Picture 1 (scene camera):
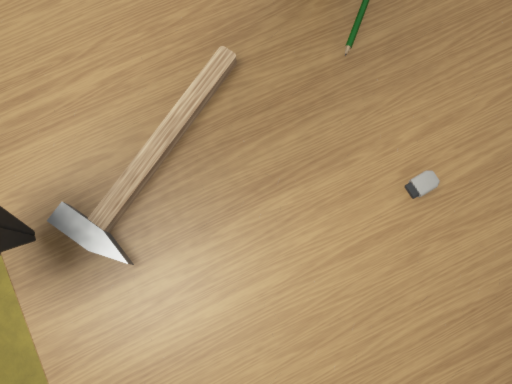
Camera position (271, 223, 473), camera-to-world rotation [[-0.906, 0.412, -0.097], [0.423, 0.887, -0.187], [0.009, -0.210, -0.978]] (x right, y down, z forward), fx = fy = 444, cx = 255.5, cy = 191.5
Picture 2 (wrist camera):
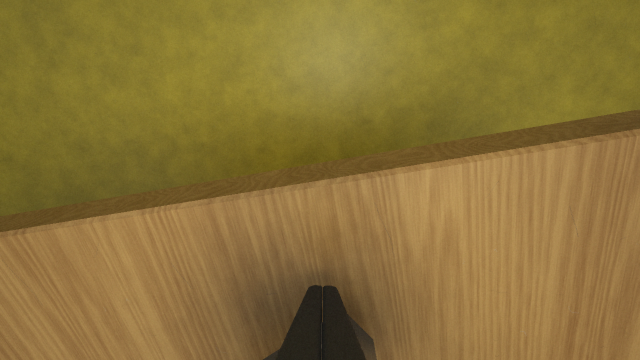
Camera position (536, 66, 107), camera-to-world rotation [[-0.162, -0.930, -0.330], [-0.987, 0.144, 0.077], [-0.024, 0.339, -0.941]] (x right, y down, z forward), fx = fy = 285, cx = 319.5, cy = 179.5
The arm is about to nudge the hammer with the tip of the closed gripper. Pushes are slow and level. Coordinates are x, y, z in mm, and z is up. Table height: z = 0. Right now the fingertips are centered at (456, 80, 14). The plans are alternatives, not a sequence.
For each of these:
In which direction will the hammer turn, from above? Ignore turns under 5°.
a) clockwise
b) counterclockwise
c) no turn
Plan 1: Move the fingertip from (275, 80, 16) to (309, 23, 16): b
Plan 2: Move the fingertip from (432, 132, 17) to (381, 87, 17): c
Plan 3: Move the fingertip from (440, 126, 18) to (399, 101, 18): c
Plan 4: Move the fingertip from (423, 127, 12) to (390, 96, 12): c
